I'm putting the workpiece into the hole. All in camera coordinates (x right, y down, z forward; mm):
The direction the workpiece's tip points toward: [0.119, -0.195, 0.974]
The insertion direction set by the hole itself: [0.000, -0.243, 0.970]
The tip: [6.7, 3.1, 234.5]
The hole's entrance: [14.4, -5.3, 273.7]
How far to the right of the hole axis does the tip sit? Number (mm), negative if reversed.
-7.7
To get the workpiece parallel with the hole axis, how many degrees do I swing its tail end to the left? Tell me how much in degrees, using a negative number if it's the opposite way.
-7
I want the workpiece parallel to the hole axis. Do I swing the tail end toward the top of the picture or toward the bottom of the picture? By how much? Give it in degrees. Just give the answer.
down, 3°
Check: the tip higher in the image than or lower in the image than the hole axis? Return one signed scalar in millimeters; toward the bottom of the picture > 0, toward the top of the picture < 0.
-1.3
